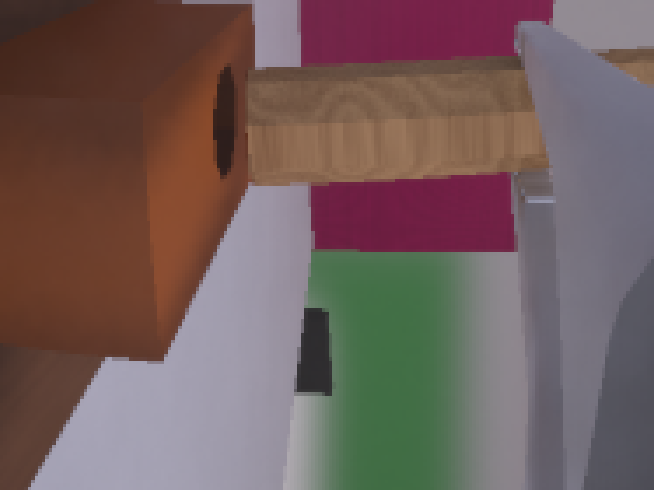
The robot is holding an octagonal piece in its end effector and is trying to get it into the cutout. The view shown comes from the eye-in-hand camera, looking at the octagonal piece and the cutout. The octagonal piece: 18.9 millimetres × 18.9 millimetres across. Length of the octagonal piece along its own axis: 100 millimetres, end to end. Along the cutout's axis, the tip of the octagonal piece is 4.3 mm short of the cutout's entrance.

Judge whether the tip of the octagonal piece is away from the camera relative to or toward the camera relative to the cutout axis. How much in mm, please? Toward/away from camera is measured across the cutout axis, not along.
Hard to tell from this view: probably between 8.0 mm toward and 5.0 mm away. A closer look or another angle would help.
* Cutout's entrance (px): (225, 121)
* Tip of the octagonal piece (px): (249, 126)
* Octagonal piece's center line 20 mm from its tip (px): (365, 121)
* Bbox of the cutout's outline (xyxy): [213, 64, 236, 178]
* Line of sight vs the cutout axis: 79°
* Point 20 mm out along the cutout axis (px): (340, 125)
